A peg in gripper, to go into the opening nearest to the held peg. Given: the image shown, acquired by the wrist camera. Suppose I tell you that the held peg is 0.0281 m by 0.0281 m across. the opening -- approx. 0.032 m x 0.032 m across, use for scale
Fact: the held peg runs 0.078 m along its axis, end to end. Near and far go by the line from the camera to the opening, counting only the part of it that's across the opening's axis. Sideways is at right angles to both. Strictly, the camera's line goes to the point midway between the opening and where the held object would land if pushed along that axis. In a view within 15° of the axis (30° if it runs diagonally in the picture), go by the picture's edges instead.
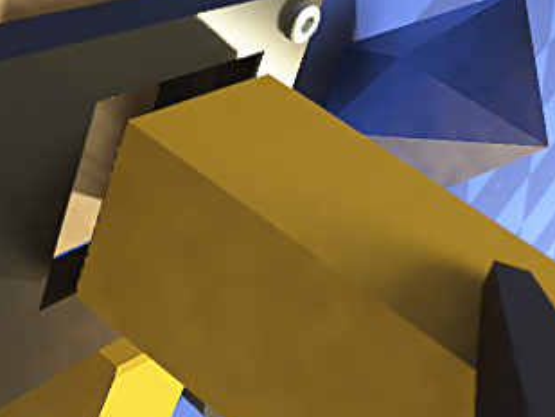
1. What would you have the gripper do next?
It's lined up and straight, so push it straight in.
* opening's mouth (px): (158, 173)
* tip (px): (170, 174)
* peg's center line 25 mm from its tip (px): (306, 274)
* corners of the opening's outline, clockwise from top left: (99, 104), (262, 53), (203, 225), (42, 307)
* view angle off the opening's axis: 62°
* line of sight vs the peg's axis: 62°
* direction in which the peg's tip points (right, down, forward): [-0.81, -0.47, 0.34]
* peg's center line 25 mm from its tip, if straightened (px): (307, 273)
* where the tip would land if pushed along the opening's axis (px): (161, 168)
